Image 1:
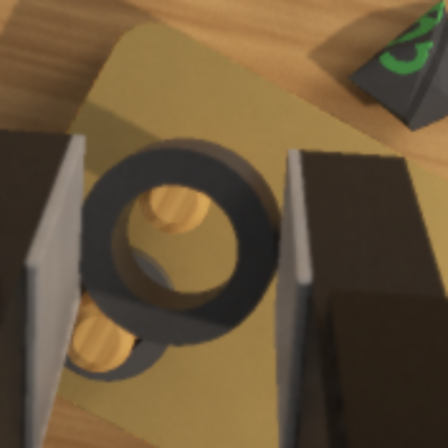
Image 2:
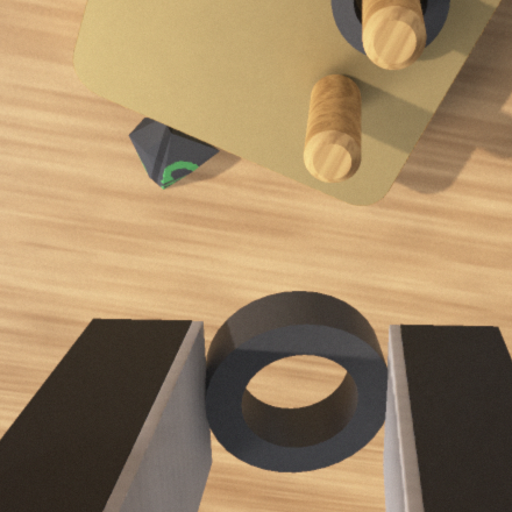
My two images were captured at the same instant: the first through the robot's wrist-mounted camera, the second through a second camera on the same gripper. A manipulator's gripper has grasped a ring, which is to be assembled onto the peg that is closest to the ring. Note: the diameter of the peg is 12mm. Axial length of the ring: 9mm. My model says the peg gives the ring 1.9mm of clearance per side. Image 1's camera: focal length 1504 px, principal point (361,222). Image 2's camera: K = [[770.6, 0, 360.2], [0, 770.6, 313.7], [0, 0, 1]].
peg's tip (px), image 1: (174,199)
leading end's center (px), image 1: (187,233)
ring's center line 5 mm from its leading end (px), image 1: (180,241)
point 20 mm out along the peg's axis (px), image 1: (169,211)
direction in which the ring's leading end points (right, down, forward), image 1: [0.08, -0.20, 0.98]
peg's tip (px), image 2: (332,161)
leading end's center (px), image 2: (294,365)
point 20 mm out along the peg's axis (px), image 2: (329,212)
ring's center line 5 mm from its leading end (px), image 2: (297,386)
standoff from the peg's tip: 60.9 mm
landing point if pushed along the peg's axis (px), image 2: (314,166)
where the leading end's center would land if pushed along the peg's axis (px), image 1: (196,194)
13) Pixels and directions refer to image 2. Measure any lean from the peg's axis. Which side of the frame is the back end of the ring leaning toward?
Right
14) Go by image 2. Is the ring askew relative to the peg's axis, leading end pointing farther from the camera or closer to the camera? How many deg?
farther, 7°
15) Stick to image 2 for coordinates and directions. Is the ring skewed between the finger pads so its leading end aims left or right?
left
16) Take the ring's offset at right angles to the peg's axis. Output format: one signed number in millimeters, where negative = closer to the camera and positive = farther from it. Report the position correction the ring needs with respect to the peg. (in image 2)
-1.5
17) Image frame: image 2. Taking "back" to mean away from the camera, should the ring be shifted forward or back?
forward
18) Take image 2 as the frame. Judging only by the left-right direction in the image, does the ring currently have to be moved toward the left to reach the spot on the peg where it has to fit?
No
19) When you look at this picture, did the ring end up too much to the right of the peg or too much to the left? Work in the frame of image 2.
left
